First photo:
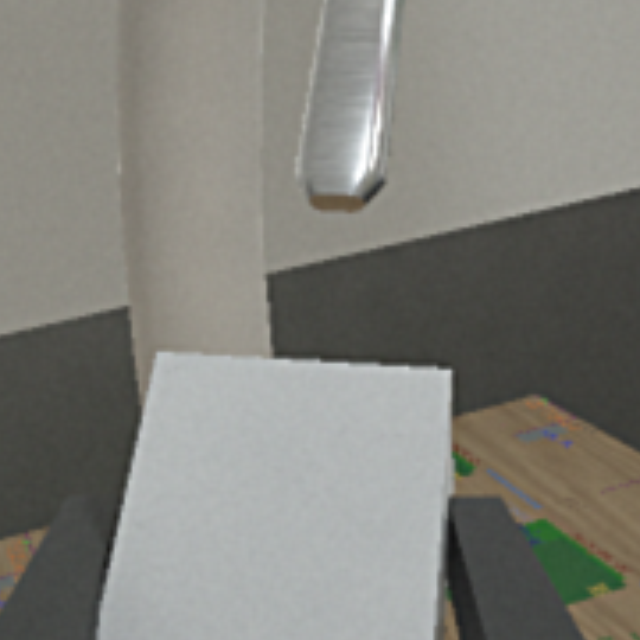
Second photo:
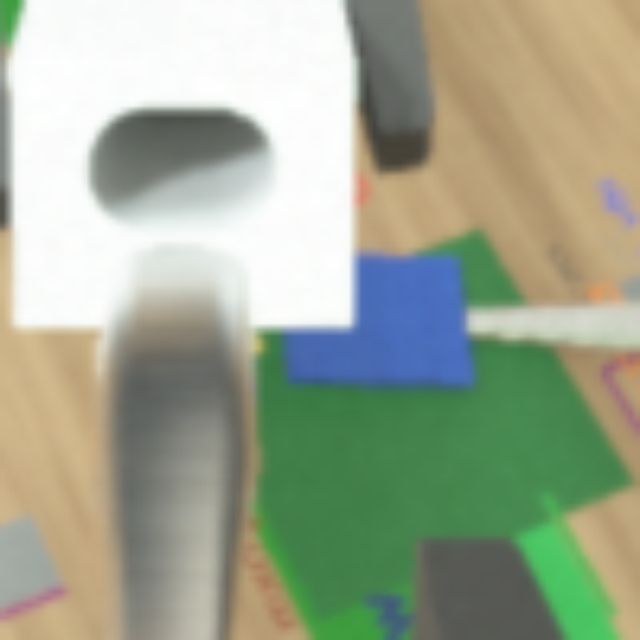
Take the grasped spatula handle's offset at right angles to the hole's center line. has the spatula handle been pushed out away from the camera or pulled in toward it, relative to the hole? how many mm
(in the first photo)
pulled in toward the camera, 1.4 mm
